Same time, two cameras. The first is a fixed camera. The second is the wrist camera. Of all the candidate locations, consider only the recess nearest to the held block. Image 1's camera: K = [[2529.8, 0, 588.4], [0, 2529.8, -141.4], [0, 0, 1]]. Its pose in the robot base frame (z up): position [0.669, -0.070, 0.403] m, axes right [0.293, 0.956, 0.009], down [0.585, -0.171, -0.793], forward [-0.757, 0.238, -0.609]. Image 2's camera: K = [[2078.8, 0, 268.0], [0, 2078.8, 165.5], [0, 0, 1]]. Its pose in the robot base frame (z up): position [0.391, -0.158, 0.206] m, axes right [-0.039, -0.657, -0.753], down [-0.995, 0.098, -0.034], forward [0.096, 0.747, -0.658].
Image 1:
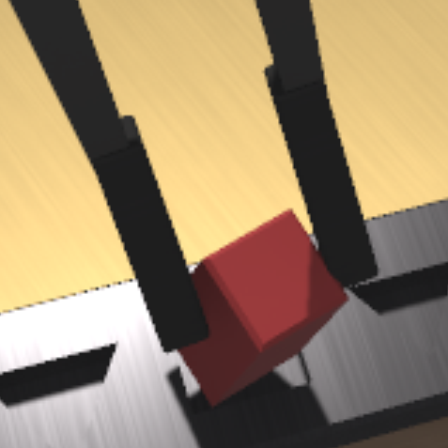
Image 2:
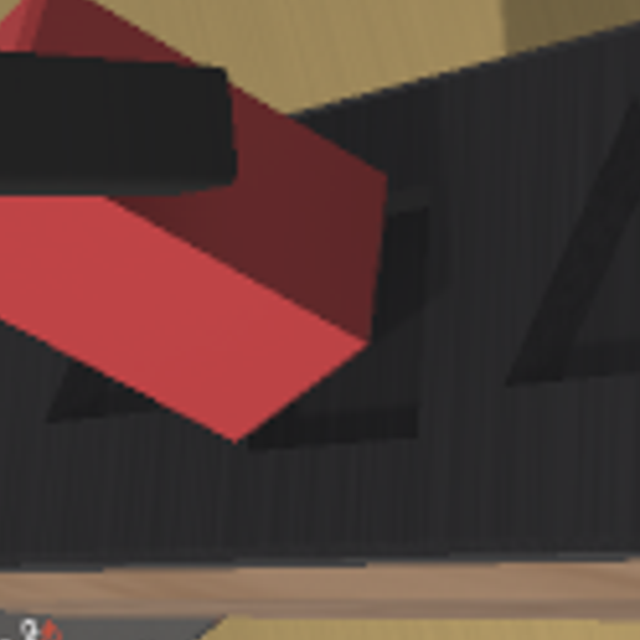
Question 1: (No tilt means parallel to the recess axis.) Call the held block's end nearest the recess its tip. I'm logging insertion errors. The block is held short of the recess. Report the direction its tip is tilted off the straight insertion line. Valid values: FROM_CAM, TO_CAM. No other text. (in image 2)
TO_CAM
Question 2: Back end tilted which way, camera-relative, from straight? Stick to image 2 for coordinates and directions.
Away from the camera.
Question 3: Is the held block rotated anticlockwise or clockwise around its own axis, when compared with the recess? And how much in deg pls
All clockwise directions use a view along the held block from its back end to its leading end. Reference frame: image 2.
anticlockwise, 20°
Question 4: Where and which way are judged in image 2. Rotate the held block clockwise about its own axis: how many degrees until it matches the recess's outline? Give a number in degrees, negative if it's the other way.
20
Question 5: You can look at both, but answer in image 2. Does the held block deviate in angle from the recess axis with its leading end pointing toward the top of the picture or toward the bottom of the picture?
down
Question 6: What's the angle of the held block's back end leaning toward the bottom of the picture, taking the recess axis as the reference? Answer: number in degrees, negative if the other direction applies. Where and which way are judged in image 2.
-14
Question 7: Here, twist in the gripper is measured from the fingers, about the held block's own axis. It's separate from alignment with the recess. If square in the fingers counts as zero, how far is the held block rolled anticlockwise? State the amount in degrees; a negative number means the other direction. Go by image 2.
14
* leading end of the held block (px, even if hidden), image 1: (226,338)
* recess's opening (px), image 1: (237,347)
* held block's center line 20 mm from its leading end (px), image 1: (258,300)
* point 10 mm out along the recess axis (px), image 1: (235,313)
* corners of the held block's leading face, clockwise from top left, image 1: (163,322), (239,277), (288,354), (212,401)
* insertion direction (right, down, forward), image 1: [-0.08, 0.67, 0.74]
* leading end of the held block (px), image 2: (319,313)
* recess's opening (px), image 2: (336,321)
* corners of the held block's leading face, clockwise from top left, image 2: (275,284), (387,194), (369,345), (251,432)
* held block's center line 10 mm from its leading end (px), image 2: (210,252)
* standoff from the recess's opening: 3 mm
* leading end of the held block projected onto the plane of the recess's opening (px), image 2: (351,320)
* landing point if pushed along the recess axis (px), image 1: (226,349)
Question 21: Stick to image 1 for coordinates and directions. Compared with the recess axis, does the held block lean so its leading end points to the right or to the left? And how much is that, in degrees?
left, 15°
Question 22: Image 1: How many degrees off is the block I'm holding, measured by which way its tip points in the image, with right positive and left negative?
-15°
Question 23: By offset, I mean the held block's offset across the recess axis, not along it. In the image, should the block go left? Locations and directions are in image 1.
No
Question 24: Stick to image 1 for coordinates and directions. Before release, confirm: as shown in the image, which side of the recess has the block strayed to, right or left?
Left
